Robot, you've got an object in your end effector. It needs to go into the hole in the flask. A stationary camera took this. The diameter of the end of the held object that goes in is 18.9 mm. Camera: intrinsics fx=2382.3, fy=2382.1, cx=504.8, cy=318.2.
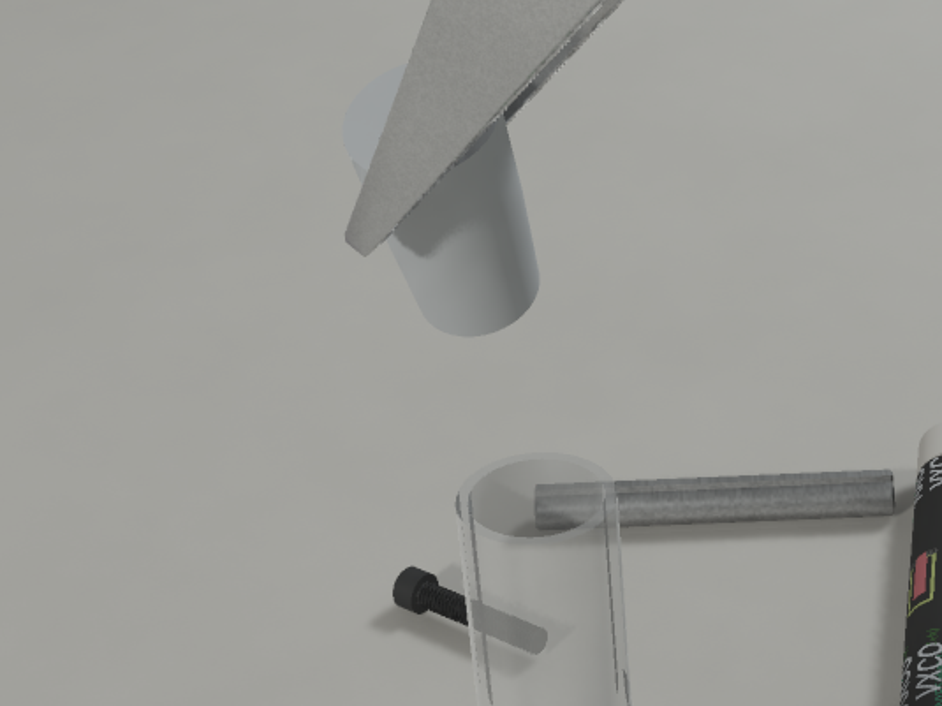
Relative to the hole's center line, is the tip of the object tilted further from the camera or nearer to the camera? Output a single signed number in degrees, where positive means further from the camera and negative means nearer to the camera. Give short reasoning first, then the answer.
If it were straight, the object would be seen about 61° from end-on
It's seen about 41° from end-on
Its top leans 61 - 41 = 20° nearer to the camera, so its tip points further from the camera
Answer: 20
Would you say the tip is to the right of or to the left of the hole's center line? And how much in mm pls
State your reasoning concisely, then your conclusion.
Tip at (478, 287), hole at (536, 497)
Gap along the axis ≈ 31.8 mm
Pushed straight in, it lands at (497, 483)
Its miss has a component of 37.0 px to the left
Scale that way ≈ 7.15 px/mm
Offset = 37.0 / 7.15 = 5.2 mm
Answer: left, 5.2 mm
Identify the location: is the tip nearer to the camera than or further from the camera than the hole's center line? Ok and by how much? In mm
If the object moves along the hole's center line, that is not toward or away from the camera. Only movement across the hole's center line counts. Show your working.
Tip at (478, 287), hole at (536, 497)
Gap along the axis ≈ 31.8 mm
Pushed straight in, it lands at (497, 483)
Its miss has a component of 17.3 px further from the camera
Scale that way ≈ 4.03 px/mm
Offset = 17.3 / 4.03 = 4.3 mm
Answer: further, 4.3 mm
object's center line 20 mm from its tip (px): (445, 189)
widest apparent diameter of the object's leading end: 125 px
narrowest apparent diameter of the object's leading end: 94 px
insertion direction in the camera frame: [0.08, 0.86, 0.50]
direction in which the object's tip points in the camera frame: [0.20, 0.61, 0.76]
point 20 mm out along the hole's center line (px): (525, 375)
